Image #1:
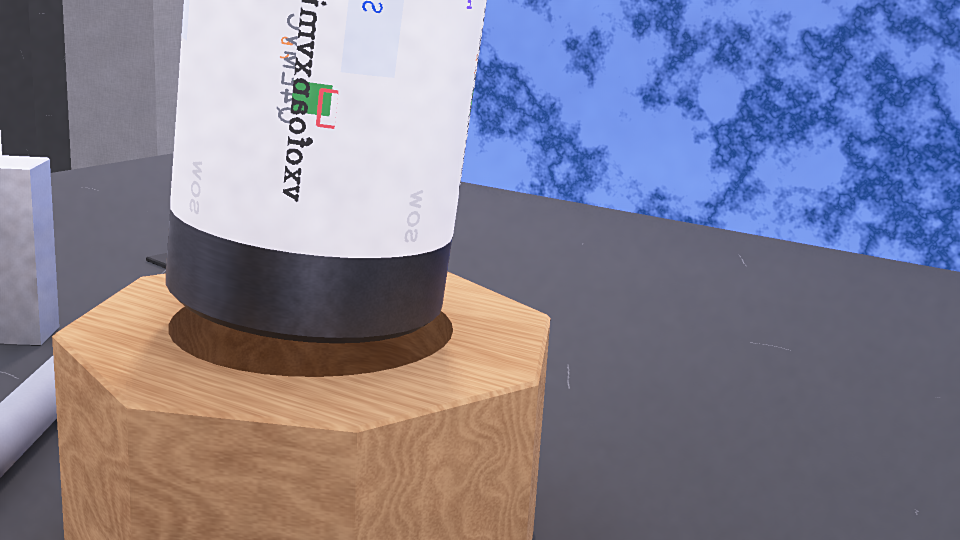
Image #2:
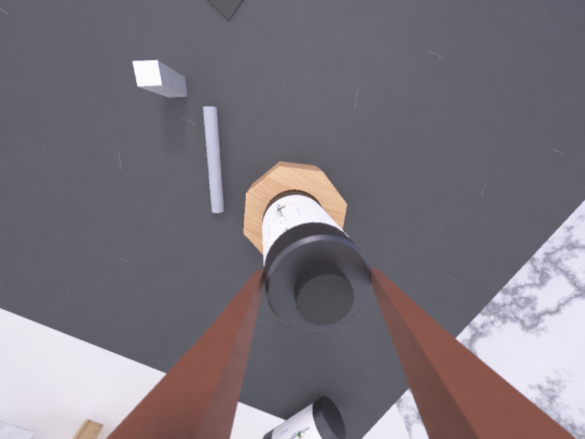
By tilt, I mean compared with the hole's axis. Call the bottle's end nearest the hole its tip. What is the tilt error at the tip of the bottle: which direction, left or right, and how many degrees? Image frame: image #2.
Left, 5.1°
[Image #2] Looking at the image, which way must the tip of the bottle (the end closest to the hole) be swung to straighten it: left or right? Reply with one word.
right
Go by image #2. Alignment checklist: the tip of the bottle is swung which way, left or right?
left
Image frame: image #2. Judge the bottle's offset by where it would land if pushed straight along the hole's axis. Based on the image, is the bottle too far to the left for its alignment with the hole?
Yes
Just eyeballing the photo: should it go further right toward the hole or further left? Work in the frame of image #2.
It should go further right.
